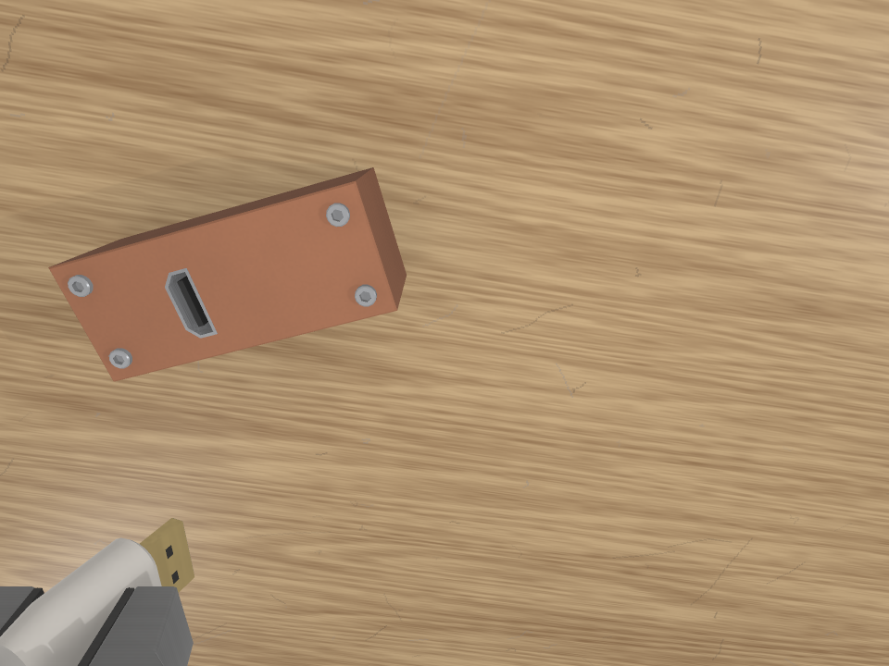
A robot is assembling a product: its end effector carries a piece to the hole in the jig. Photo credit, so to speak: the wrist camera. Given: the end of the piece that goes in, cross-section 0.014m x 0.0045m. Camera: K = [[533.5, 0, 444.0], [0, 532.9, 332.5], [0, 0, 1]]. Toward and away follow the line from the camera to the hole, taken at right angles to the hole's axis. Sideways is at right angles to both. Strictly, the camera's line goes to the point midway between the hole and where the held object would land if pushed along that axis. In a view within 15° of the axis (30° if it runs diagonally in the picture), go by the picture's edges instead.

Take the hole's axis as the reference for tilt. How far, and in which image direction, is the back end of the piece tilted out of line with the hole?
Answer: 16° to the left

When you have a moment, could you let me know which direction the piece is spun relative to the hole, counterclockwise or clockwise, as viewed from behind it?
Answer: Clockwise

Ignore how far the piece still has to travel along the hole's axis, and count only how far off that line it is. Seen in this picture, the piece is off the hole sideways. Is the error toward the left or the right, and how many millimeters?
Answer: Toward the right, 30.6 mm

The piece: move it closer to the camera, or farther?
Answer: Closer
